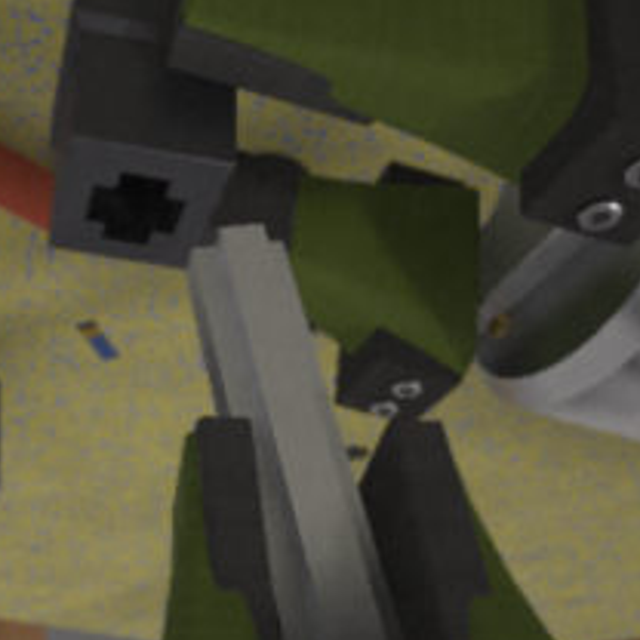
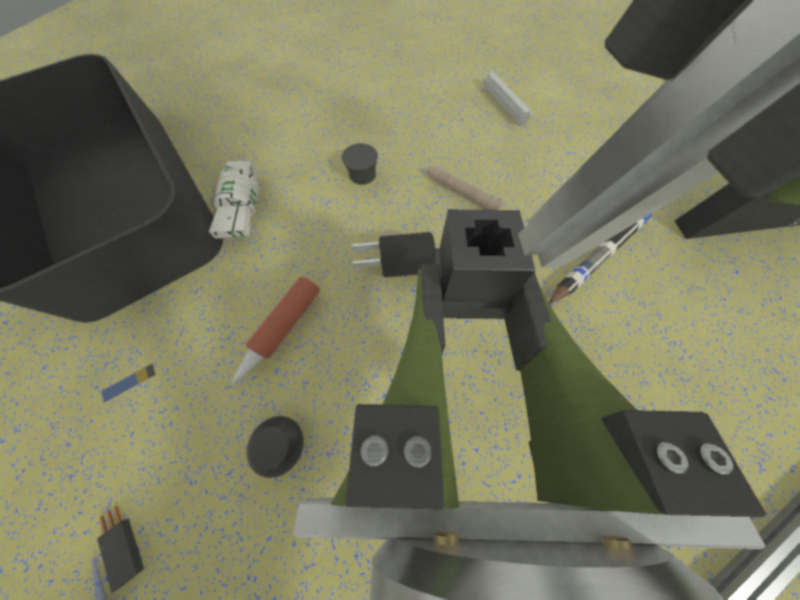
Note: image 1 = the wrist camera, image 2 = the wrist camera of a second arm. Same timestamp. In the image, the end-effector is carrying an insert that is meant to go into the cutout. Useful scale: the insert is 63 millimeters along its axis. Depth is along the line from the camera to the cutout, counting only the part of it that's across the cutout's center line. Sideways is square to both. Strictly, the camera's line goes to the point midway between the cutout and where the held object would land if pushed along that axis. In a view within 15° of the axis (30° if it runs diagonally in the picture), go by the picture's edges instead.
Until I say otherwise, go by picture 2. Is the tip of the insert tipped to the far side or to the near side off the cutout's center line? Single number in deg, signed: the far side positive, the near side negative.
4
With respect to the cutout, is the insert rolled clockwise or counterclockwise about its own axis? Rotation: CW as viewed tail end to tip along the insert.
Counterclockwise
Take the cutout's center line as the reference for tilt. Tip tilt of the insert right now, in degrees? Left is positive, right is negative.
+11°
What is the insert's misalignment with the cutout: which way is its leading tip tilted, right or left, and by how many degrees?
Left, 11 degrees
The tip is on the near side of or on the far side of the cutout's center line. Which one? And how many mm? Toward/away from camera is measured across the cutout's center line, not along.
Near side, 6.6 mm
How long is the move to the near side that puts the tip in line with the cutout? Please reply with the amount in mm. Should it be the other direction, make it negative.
-6.6
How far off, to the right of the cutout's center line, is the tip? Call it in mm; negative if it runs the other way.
13.6
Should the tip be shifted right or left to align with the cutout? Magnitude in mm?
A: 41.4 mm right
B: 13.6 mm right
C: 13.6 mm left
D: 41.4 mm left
C
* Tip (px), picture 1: (232, 260)
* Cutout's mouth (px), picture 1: (134, 210)
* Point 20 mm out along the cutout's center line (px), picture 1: (128, 319)
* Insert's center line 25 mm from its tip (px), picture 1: (271, 406)
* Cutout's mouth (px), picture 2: (489, 237)
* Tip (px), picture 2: (545, 243)
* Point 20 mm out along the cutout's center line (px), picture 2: (513, 182)
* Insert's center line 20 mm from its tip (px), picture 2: (617, 185)
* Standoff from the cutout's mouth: 13.1 mm
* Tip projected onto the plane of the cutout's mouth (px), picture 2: (523, 272)
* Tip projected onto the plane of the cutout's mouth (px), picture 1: (232, 187)
